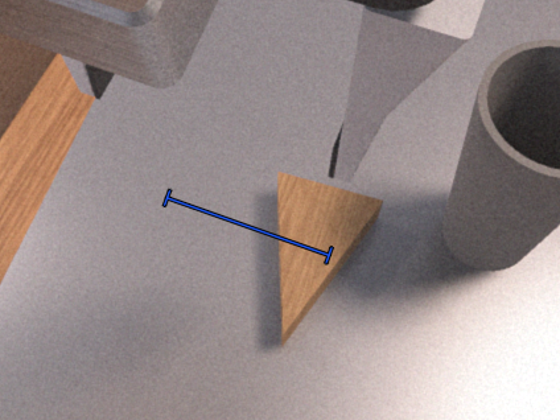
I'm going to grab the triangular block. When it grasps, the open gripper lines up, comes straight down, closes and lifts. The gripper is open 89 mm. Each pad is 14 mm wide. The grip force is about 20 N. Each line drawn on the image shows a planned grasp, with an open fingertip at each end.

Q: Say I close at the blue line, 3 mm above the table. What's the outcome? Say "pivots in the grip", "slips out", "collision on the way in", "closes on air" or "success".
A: collision on the way in
